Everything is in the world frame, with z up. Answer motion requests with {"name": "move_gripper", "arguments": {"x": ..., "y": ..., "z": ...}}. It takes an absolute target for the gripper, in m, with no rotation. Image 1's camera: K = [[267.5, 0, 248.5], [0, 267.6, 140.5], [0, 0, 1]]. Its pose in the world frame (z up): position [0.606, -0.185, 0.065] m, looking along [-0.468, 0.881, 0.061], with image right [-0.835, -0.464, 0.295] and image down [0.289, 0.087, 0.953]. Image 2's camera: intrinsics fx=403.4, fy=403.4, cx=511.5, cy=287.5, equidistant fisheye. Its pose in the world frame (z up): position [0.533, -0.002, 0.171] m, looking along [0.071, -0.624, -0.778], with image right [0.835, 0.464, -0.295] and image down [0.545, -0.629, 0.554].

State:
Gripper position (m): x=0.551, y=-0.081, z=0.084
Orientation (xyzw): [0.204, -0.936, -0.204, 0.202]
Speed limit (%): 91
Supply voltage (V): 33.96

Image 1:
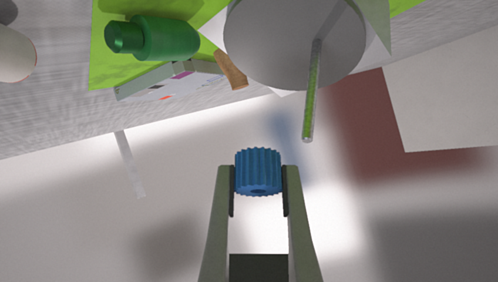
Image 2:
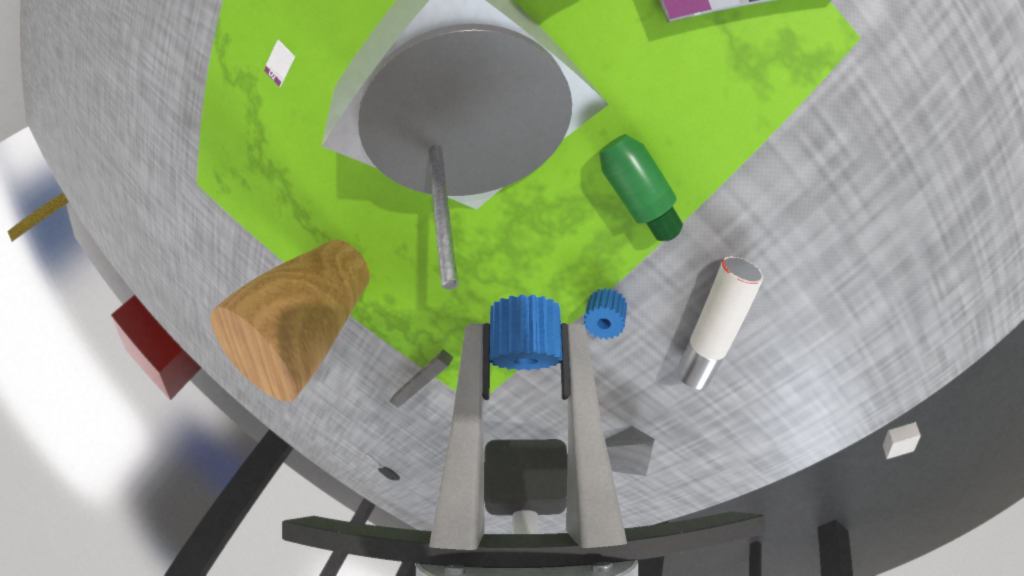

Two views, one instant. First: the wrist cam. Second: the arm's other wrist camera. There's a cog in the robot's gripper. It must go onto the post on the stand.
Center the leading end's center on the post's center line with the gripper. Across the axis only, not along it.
{"name": "move_gripper", "arguments": {"x": 0.535, "y": -0.091, "z": 0.094}}
